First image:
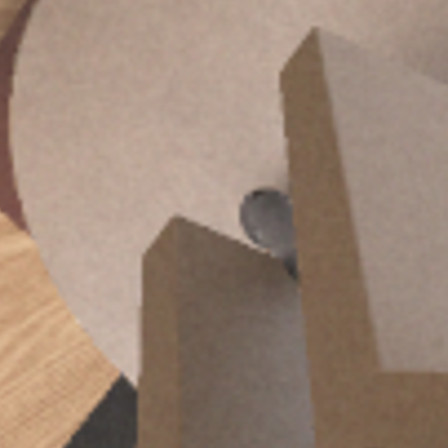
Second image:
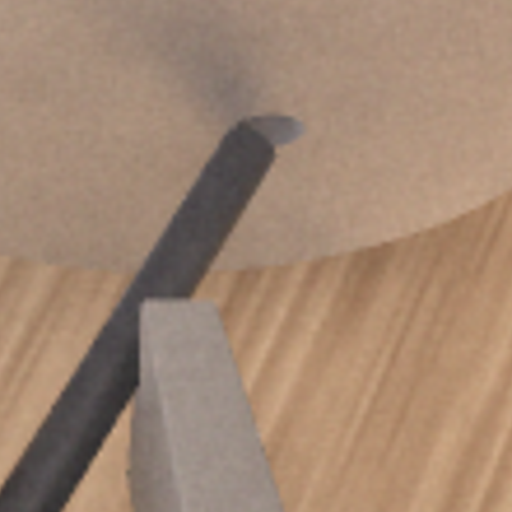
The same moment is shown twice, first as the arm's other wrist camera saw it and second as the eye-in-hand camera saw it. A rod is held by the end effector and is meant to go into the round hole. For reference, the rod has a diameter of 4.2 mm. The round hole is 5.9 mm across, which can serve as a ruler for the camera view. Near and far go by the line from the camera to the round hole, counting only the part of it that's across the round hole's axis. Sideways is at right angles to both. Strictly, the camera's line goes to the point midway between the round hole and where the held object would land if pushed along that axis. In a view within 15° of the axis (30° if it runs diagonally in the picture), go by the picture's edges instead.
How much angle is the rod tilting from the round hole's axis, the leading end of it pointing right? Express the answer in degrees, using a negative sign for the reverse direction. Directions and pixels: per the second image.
28

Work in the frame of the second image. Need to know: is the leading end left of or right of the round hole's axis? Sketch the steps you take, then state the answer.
Leading end at (249, 147), round hole at (266, 131)
Gap along the axis ≈ 1.3 mm
Pushed straight in, it lands at (247, 131)
Its miss has a component of 18.1 px left
Scale that way ≈ 13.38 px/mm
Offset = 18.1 / 13.38 = 1.4 mm
So: left

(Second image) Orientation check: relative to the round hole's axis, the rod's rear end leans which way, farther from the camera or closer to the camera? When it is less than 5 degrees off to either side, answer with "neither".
closer

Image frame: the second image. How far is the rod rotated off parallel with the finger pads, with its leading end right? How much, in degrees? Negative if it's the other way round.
32
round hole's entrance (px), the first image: (270, 219)
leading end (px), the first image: (273, 216)
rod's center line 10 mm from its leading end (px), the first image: (289, 233)
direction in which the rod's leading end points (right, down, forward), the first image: [-0.06, 0.10, 0.99]
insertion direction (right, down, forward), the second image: [0.00, -0.85, 0.53]
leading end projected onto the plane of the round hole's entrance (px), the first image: (278, 209)
